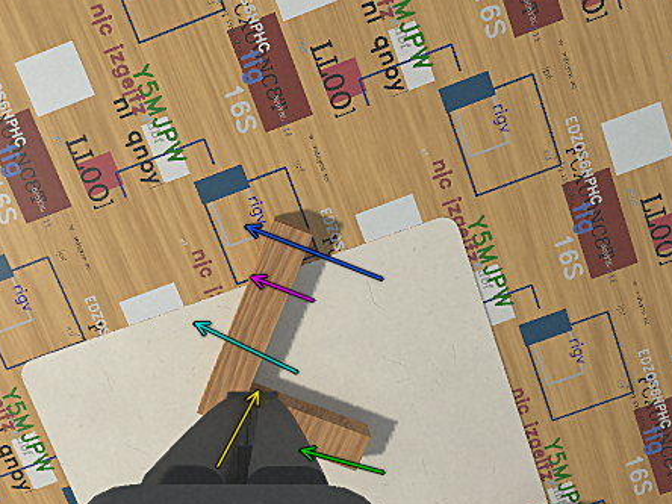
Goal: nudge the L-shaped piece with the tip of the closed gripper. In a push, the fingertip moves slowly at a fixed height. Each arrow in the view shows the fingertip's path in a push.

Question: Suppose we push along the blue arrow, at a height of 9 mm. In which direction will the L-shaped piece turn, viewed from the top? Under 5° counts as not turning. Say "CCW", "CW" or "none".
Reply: CCW
